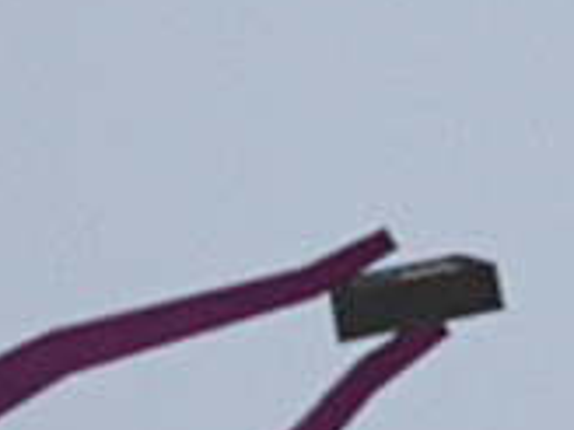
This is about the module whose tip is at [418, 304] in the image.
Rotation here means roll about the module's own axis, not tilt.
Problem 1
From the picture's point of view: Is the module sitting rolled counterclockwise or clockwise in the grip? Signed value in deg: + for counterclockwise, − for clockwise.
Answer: -21

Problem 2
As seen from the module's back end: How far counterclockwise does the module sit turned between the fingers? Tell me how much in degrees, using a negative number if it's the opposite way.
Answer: 21

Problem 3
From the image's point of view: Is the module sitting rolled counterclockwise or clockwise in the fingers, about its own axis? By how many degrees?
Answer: 21° clockwise

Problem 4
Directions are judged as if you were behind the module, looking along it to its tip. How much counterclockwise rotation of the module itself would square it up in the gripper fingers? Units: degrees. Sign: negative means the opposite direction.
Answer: -21
